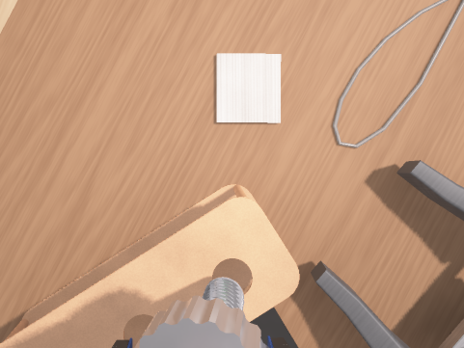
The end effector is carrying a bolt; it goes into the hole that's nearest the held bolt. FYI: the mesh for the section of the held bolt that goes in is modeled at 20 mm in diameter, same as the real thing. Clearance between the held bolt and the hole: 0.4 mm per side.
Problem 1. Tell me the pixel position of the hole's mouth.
[232, 278]
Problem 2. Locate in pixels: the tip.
[224, 296]
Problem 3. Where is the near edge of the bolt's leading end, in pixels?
[221, 277]
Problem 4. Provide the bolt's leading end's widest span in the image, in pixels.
39 px
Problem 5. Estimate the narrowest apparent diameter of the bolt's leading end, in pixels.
35 px
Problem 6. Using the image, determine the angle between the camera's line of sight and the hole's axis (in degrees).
23°
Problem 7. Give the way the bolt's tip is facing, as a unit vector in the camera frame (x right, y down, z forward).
[0.19, 0.01, 0.98]
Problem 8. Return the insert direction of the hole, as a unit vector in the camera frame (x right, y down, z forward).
[0.00, 0.00, 1.00]
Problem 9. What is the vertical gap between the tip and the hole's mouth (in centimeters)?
1.03 cm
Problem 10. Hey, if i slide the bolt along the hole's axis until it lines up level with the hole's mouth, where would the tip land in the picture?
[223, 287]
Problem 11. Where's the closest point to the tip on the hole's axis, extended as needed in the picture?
[234, 287]
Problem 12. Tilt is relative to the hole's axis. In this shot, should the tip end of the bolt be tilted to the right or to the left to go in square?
It should be tilted to the left.
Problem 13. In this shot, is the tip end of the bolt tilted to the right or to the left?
It's tilted to the right.
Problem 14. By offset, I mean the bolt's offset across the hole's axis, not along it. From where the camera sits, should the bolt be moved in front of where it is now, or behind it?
in front
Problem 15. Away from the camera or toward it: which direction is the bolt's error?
Away from the camera.
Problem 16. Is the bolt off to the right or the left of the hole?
It's off to the left.
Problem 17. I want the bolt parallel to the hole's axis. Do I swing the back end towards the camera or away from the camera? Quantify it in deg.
Away, 2°
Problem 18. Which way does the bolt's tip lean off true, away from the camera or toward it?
Away
